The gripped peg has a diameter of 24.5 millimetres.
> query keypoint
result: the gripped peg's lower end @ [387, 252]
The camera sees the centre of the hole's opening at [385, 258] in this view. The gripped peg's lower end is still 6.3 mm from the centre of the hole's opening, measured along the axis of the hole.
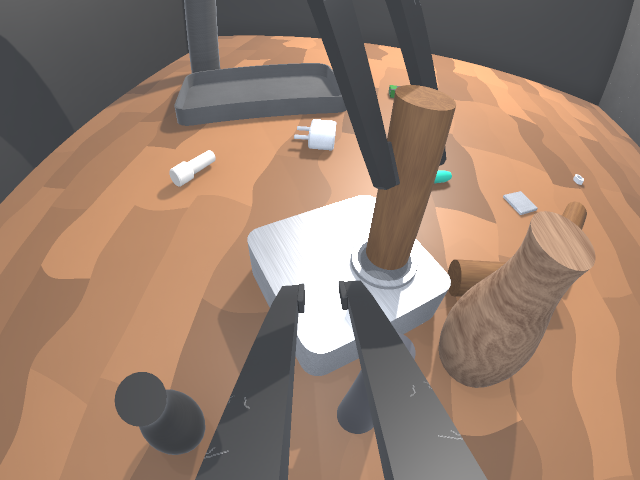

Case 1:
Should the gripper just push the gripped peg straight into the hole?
Yes. It's lined up and straight, so guide it straight in.
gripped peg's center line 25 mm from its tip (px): [396, 220]
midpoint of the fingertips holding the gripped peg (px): [413, 175]
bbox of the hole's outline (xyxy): [360, 240, 408, 278]
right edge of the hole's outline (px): [408, 265]
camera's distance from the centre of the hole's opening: 19.5 cm
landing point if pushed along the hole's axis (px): [385, 260]
